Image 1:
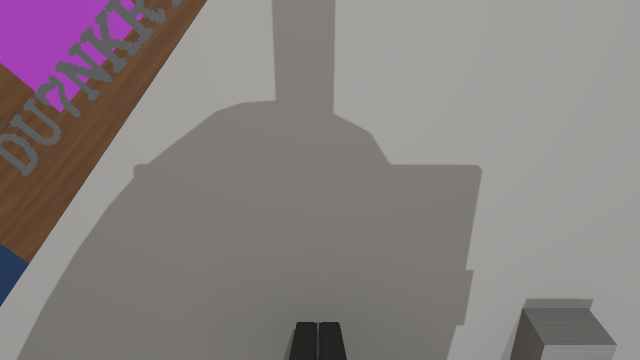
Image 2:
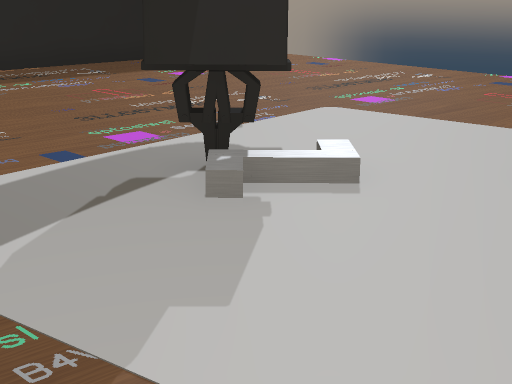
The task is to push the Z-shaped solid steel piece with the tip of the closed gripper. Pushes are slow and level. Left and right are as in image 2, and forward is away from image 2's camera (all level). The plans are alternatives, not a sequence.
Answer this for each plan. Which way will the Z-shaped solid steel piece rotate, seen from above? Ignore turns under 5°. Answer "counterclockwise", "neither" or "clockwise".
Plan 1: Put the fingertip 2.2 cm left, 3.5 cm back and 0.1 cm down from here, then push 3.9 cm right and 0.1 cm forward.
neither
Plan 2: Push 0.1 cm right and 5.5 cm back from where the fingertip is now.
counterclockwise
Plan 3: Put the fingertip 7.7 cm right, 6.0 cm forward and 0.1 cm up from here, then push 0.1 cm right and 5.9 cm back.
clockwise
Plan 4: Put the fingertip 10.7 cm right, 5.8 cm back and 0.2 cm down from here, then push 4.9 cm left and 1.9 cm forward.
counterclockwise
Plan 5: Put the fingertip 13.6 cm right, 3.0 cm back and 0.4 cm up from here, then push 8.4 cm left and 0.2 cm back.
neither
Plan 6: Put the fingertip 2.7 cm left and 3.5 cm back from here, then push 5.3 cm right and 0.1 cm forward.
neither
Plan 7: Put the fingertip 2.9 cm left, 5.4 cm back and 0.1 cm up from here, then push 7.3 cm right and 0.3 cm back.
counterclockwise
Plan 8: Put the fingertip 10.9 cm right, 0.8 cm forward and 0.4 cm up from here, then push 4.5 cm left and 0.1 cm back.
counterclockwise
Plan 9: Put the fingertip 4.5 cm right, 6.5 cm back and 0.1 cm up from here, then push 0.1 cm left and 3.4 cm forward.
neither
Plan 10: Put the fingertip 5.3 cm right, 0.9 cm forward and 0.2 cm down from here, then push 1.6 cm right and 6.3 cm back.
clockwise
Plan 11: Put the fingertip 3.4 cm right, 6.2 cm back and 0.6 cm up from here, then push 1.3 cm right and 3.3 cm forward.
neither
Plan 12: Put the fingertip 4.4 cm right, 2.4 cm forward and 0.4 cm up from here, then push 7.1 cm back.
neither
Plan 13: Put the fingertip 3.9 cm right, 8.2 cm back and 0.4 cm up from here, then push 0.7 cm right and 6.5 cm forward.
neither
